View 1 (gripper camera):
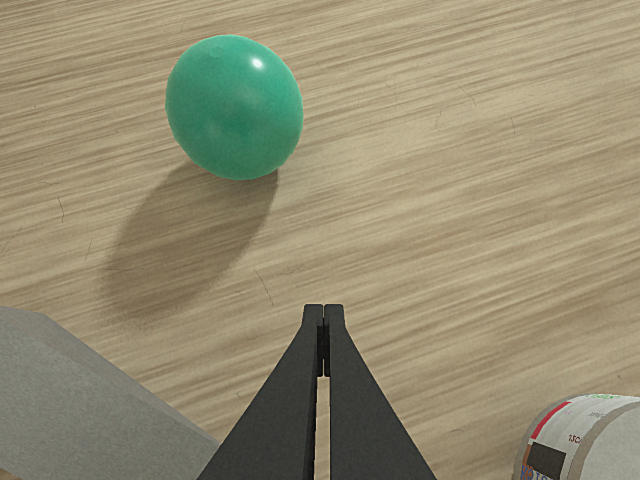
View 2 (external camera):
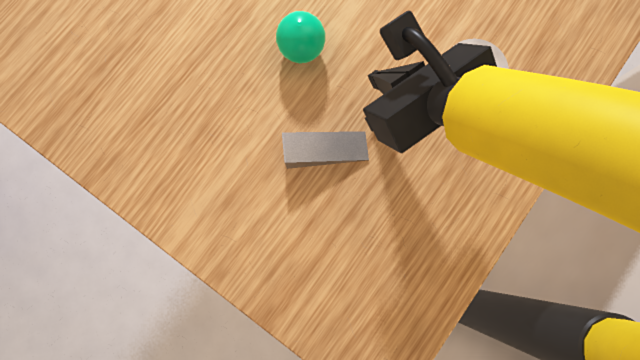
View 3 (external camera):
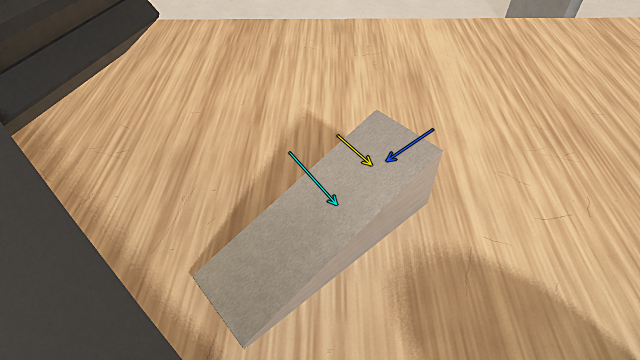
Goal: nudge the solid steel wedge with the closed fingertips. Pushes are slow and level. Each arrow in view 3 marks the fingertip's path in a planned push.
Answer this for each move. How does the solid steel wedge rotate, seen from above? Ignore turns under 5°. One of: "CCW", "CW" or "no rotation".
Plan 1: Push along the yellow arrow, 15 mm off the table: CW
